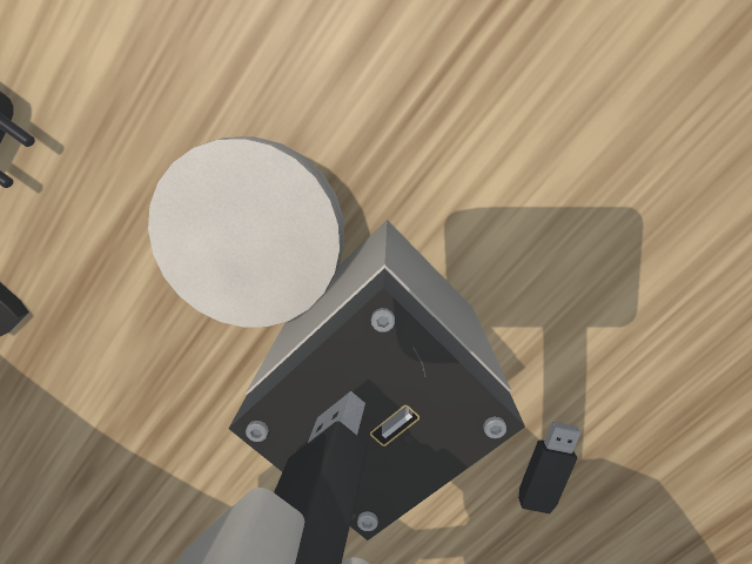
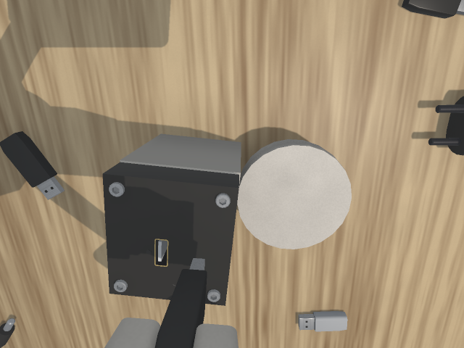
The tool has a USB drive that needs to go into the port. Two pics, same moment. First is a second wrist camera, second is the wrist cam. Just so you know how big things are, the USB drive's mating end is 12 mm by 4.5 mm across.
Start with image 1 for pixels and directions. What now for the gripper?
Swing the USB drive's back end 6° to the right and 7° toward the viewer, pivoting on its tip. Move the USB drive 13.1 mm to the right and 10.8 mm away from the viewer. Then slide it straight in.
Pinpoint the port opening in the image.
x=394, y=425
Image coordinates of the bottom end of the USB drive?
x=341, y=410
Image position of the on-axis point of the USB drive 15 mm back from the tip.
x=323, y=462
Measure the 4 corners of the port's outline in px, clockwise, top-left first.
x=370, y=433, x=405, y=405, x=418, y=417, x=383, y=445
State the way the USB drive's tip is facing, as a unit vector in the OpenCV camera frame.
[0.15, -0.42, 0.90]
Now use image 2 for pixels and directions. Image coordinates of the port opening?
x=161, y=252
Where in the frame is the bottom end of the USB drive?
x=198, y=273
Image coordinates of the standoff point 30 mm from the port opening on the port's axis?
x=134, y=310
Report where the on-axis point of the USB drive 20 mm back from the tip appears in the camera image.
x=189, y=307
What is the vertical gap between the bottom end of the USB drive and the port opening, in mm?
10.6 mm
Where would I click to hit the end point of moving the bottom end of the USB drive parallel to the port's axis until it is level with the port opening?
x=202, y=256
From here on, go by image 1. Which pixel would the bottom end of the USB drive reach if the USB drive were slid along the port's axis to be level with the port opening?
x=345, y=384
